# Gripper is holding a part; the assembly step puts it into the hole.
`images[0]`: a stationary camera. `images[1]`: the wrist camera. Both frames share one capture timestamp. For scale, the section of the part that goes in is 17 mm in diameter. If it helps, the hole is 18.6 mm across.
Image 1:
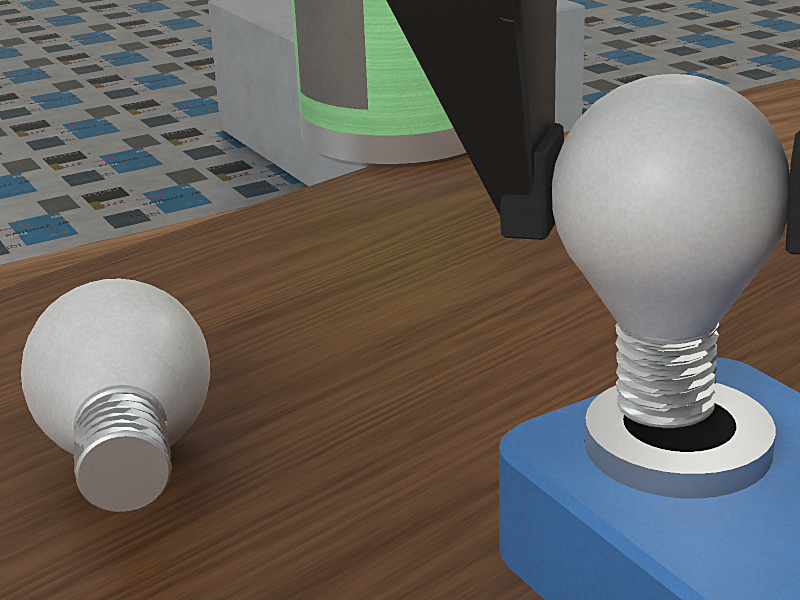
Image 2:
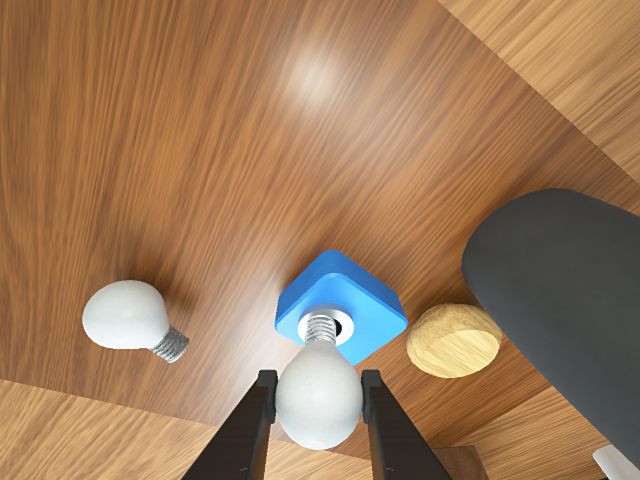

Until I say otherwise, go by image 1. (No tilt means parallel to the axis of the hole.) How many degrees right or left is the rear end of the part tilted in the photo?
2° left.
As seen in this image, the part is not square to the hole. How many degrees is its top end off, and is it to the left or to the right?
2 degrees, to the left
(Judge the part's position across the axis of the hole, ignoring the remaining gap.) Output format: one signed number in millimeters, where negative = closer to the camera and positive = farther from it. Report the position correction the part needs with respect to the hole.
-4.4
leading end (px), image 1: [665, 405]
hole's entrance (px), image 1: [679, 421]
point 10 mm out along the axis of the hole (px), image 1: [682, 369]
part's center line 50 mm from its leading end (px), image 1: [670, 123]
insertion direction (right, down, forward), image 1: [0.04, 0.90, 0.44]
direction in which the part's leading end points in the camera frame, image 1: [0.07, 0.90, 0.42]
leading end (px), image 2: [320, 324]
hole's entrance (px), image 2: [325, 329]
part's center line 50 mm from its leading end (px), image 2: [318, 424]
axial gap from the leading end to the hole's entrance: 0.0004 m
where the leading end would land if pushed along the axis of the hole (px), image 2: [320, 324]
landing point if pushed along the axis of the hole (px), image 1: [665, 407]
